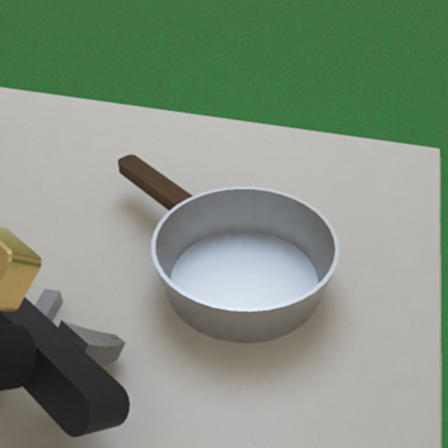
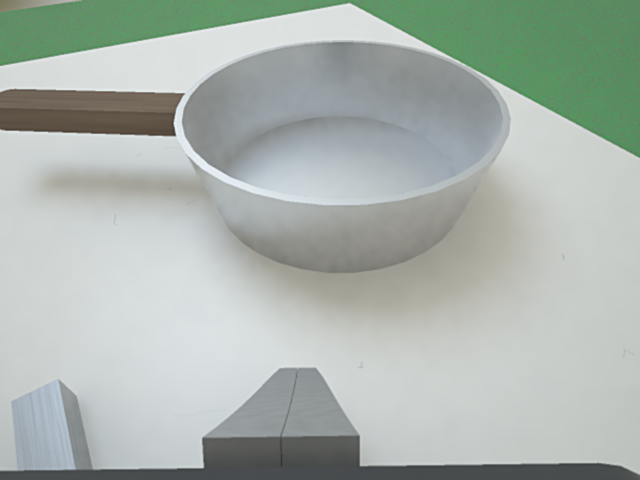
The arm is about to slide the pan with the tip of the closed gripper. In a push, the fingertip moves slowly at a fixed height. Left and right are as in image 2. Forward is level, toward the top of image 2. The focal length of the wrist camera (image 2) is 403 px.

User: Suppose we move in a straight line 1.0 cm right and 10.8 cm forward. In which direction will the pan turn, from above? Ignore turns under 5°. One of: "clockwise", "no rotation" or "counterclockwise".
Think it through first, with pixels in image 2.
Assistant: The push goes from (298, 388) to (324, 190).
In image 2, it goes mostly up.
The center of mass is at (327, 154). Projected to the push's height, it's at (327, 163).
The push's line passes through the center of mass.
Pushing up, through the center of mass, slides it with almost no turn.
Answer: no rotation
